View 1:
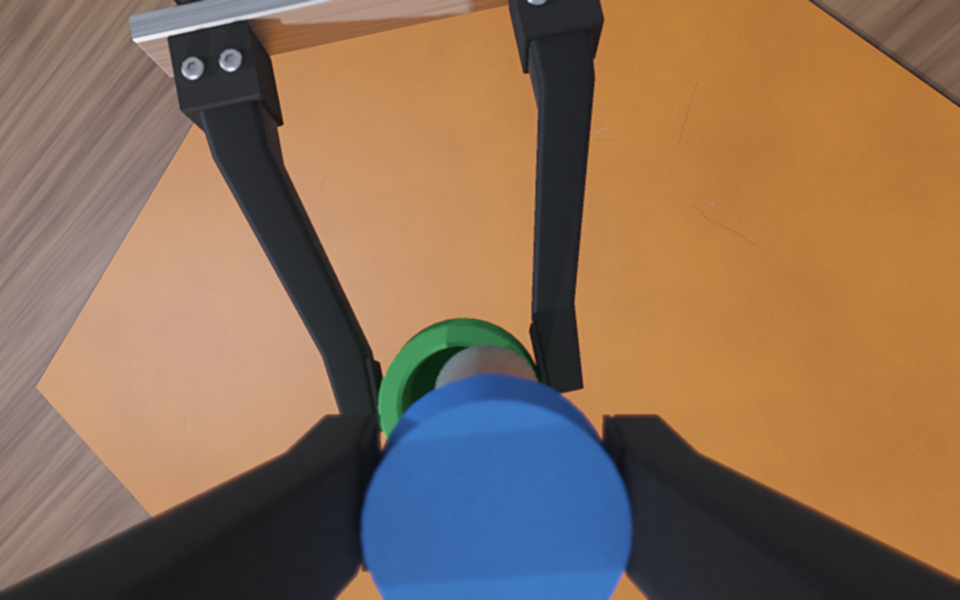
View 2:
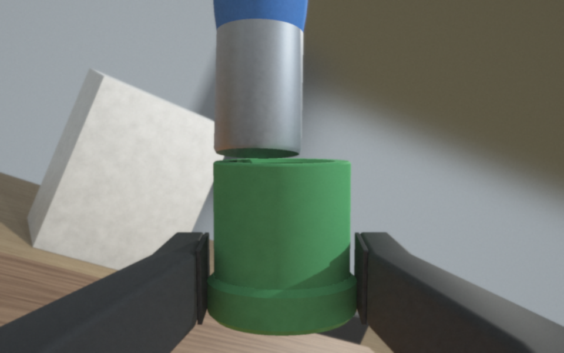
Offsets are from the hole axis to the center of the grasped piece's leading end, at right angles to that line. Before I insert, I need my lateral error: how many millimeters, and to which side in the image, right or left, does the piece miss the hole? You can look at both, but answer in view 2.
5.4 mm, left

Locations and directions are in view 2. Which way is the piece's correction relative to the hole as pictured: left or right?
Right

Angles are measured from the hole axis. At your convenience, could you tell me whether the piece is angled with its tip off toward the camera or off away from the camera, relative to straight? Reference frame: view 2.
Toward

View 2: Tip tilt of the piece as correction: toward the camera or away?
As correction, the tip should be tilted 9° away from the camera.

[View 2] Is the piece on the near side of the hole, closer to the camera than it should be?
Yes

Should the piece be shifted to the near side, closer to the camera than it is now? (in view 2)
No

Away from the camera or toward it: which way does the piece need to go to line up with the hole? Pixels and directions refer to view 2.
away
